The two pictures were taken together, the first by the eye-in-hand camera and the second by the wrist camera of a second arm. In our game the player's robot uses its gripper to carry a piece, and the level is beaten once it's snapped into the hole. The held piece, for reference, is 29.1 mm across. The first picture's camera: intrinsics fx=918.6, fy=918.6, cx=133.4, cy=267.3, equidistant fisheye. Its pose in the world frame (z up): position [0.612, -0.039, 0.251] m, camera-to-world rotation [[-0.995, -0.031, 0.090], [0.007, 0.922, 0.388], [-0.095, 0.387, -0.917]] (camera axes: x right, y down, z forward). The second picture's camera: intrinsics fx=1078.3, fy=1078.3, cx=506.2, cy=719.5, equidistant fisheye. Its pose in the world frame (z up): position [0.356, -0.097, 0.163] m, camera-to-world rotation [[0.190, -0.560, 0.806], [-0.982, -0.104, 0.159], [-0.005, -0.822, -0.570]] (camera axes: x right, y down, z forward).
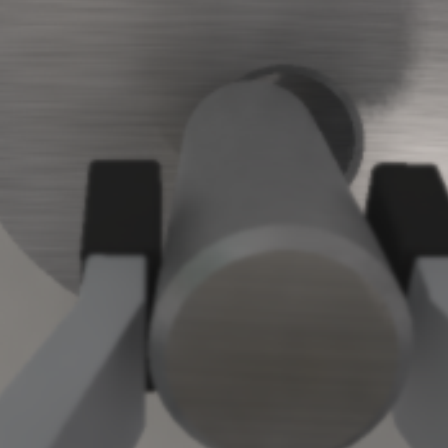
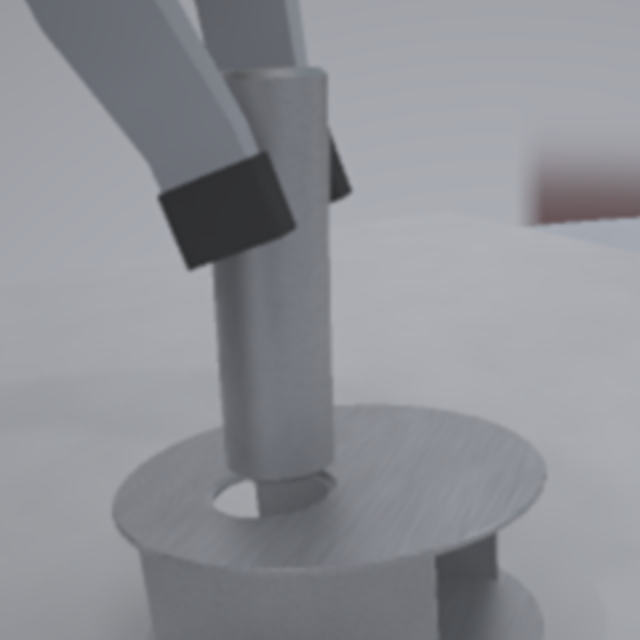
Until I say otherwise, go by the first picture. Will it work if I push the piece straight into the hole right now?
No. Tilt the piece's back end 2.4 degrees further from the camera, pivoting on its tip. Shift the piece 7 mm to the right and 2 mm further from the camera. Then guide it straight in.
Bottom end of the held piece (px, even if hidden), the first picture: (251, 146)
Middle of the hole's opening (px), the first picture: (285, 143)
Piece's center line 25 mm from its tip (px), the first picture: (255, 175)
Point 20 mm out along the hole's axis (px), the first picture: (291, 170)
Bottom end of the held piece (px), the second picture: (280, 465)
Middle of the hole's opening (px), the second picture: (270, 490)
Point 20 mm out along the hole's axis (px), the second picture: (263, 418)
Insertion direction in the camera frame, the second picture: [0.01, 0.82, 0.57]
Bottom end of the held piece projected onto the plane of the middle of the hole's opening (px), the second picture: (282, 479)
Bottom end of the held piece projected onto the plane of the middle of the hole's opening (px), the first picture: (250, 141)

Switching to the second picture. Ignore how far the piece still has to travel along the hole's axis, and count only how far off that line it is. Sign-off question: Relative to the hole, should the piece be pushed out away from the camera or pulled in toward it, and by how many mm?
In toward the camera, 7 mm

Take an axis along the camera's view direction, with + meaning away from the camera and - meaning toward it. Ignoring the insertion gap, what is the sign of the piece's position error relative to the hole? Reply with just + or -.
+
